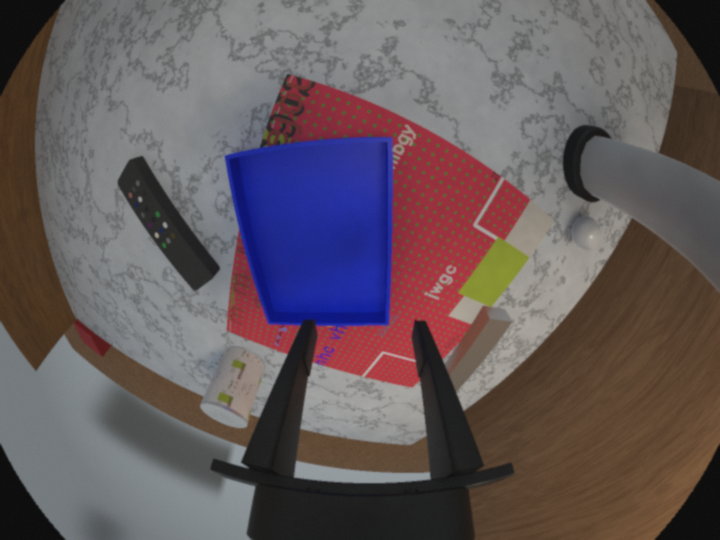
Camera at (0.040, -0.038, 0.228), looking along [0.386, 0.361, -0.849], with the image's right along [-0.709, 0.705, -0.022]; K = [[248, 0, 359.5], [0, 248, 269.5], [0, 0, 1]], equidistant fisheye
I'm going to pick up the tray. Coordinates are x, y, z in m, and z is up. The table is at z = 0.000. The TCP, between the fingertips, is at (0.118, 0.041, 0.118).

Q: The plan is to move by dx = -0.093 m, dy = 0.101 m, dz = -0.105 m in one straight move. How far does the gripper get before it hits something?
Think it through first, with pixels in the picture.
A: Path of the gripper's tip: (364, 328) to (492, 258)
Height above the table: 0.118 m to 0.013 m
Nothing is in the way.
Answer: All the way
